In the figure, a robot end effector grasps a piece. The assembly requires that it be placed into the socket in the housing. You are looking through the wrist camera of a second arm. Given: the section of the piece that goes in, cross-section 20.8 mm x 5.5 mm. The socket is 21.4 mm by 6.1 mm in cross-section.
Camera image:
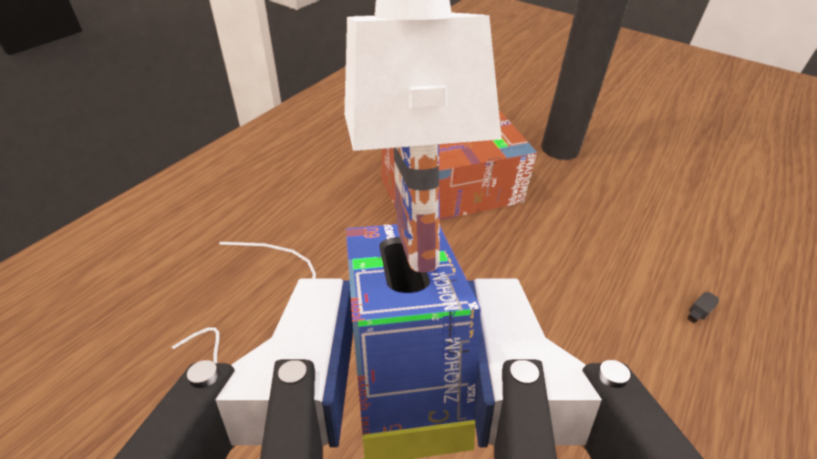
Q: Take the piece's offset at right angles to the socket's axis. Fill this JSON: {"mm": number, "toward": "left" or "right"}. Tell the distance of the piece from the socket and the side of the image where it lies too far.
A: {"mm": 3, "toward": "right"}
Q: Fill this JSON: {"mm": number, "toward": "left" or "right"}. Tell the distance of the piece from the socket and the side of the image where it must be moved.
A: {"mm": 3, "toward": "left"}
